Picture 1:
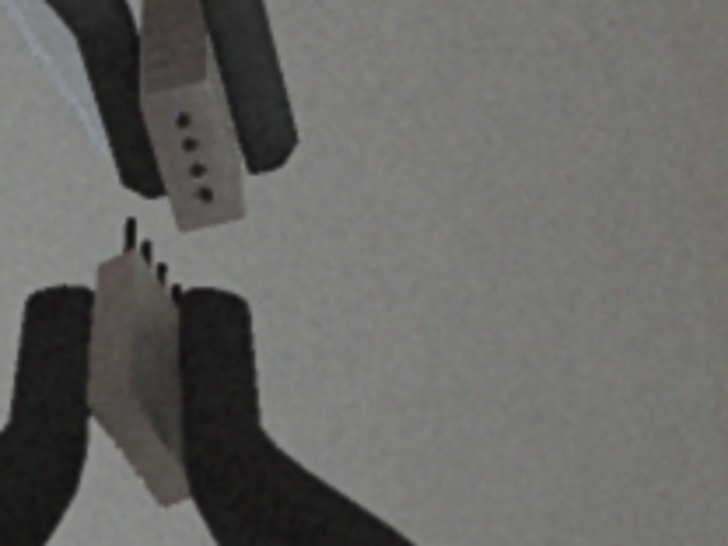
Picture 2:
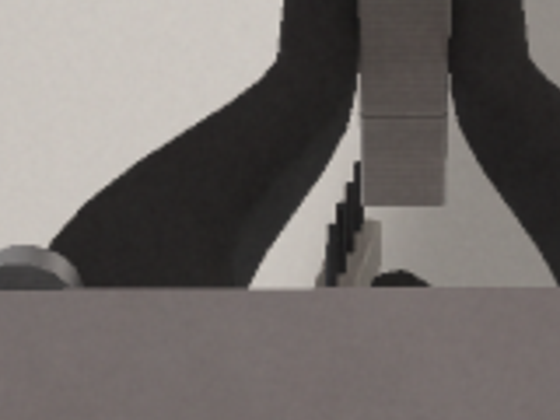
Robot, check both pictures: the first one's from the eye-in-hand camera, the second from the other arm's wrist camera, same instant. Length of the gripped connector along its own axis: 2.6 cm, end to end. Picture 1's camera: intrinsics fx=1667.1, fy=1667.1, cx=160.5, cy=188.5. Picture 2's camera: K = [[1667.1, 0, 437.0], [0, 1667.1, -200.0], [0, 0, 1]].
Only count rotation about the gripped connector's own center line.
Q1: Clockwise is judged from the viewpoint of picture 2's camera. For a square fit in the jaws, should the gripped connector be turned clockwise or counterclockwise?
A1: Counterclockwise
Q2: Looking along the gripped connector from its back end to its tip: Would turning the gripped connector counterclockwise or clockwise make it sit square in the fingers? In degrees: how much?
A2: Clockwise, 31.2 deg
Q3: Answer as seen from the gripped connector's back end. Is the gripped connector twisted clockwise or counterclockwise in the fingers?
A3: Counterclockwise
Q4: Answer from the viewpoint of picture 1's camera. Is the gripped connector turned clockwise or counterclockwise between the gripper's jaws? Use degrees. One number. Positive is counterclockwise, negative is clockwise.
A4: 31.2
